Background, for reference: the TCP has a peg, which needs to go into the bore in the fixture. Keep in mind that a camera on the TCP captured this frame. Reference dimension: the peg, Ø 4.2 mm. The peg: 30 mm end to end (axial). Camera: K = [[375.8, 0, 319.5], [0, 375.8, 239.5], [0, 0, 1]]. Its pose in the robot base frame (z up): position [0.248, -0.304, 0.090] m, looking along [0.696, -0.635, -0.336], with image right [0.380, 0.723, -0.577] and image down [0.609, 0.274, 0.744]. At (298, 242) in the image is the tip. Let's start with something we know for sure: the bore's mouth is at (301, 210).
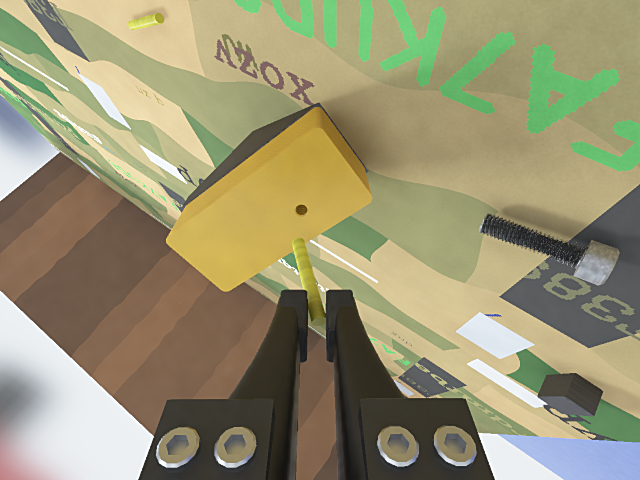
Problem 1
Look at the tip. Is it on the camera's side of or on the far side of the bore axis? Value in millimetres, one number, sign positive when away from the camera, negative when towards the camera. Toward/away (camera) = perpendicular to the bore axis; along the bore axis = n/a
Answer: -3
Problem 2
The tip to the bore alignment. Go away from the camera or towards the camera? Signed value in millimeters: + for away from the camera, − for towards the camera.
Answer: 3
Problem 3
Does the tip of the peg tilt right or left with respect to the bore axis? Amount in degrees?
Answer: left, 13.5°
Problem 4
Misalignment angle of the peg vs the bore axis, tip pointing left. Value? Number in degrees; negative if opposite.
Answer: 13.5
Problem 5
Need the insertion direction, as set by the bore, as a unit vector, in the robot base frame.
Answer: [0.24, -0.69, -0.69]
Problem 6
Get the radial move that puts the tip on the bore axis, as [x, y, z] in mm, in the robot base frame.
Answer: [2.7, -0.3, 1.2]
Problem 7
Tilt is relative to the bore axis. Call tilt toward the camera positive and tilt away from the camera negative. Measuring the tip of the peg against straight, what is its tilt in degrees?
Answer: +9.9°
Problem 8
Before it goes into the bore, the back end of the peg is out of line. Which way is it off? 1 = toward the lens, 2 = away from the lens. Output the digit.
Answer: 2
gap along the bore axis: 26 mm
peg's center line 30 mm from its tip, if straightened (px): (293, 308)
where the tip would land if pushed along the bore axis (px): (301, 203)
